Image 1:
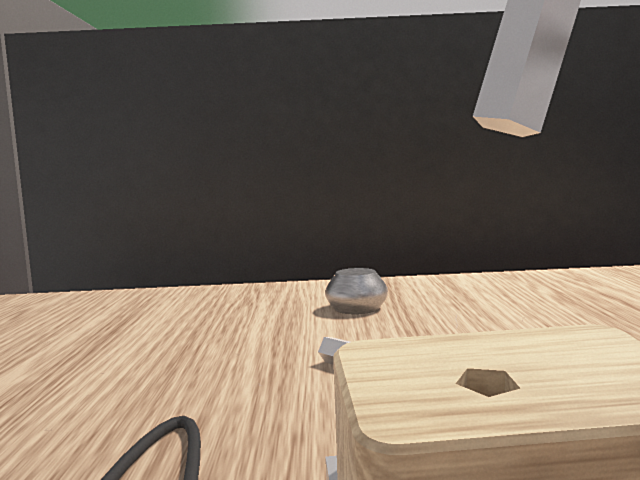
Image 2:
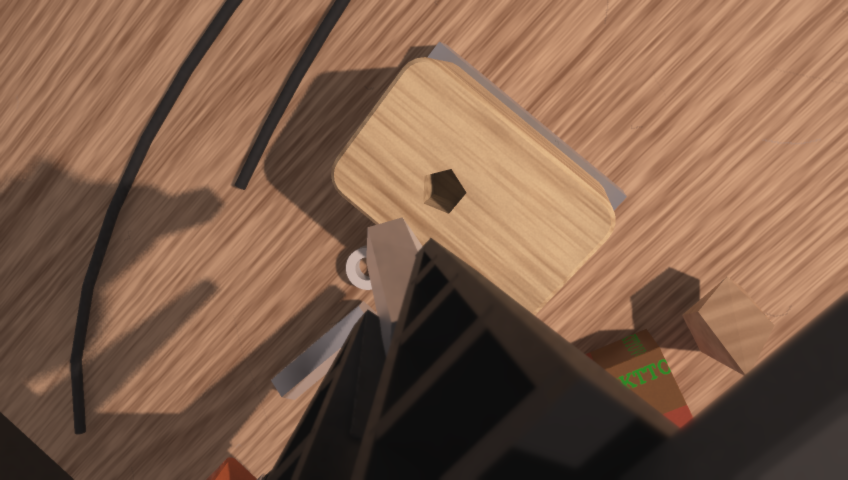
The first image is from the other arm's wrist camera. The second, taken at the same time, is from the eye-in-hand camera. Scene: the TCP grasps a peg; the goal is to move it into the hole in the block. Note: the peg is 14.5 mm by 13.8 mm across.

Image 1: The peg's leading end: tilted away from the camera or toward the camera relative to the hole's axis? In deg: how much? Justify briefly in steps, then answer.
If it were straight, the peg would be seen about 87° from end-on
It's seen about 102° from end-on
Its back end leans 102 - 87 = 15° away from the camera, so its leading end points toward the camera
Answer: Toward, 15°
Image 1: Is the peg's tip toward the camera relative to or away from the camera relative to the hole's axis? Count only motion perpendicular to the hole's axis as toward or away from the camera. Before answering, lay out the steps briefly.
Image 1: leading end at (505, 126), hole at (487, 381)
Image 2: leading end at (391, 244), hole at (442, 191)
Let g be the gap along the axis, d the offset away from image 1's camera, and s the offset to the right in image 1
s ≈ 2.0 mm
In image 1 it looks 54.5 mm out along the axis: 0.89 g + 0.45 d = 54.5
In image 2 it looks 18.4 mm out along the axis: 0.23 g - 0.94 d + 0.24 s = 18.4
Solving: g = 63.1 mm, d = -3.6 mm
Answer: Toward
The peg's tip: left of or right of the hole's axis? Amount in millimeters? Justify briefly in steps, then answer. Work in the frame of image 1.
Leading end at (505, 126), hole at (487, 381)
Gap along the axis ≈ 62.8 mm
Pushed straight in, it lands at (495, 388)
Its miss has a component of 8.6 px right
Scale that way ≈ 4.24 px/mm
Offset = 8.6 / 4.24 = 2.0 mm
Answer: Right, 2.0 mm
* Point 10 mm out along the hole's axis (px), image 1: (488, 344)
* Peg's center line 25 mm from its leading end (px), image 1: (539, 14)
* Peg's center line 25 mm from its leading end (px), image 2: (404, 283)
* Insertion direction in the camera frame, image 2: [0.21, -0.22, 0.95]
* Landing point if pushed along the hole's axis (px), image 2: (436, 201)
